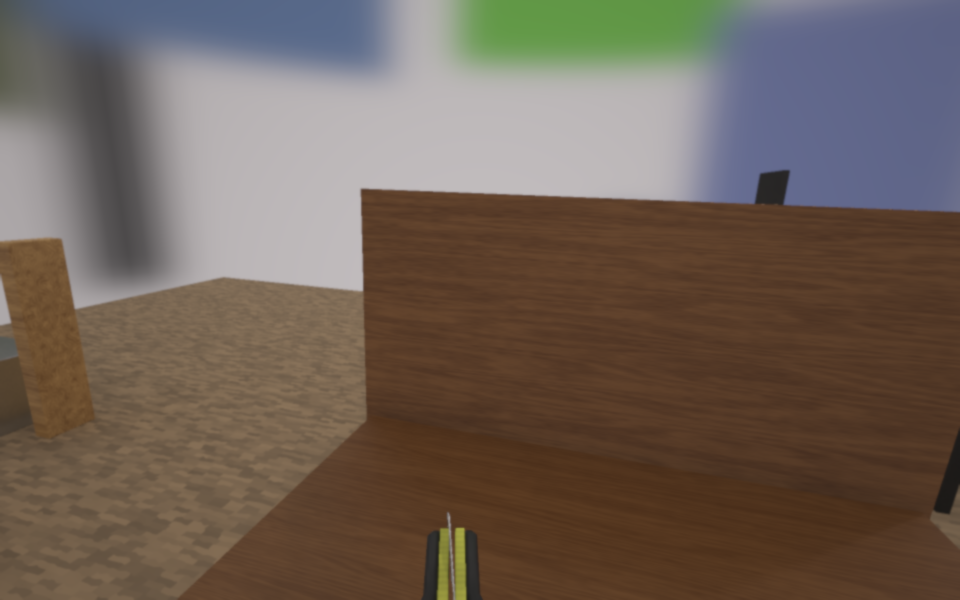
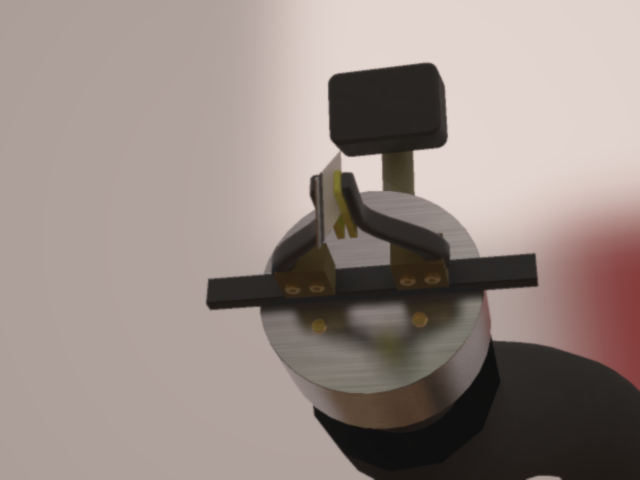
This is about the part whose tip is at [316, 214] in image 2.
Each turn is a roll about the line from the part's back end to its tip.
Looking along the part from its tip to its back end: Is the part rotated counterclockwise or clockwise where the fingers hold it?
Clockwise
